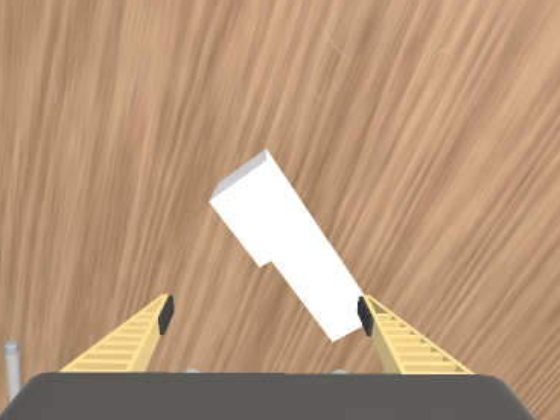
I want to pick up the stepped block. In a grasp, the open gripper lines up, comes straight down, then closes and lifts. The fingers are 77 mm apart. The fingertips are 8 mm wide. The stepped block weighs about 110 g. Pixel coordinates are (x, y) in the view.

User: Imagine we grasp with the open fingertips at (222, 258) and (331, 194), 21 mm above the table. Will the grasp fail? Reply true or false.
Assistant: false
